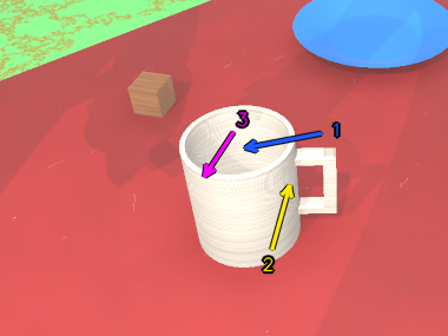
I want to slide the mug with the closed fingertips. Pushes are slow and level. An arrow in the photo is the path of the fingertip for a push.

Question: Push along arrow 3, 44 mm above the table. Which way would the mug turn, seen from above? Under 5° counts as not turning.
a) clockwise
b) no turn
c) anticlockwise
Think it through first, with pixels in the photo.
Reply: The push goes from [232, 133] to [204, 175].
In the photo, it goes mostly down.
The center of mass is at [253, 192]. Projected to the push's height, it's at [252, 184].
The push's line passes left of the center of mass.
Pushing down, left of the center of mass, turns it counterclockwise.
Answer: c
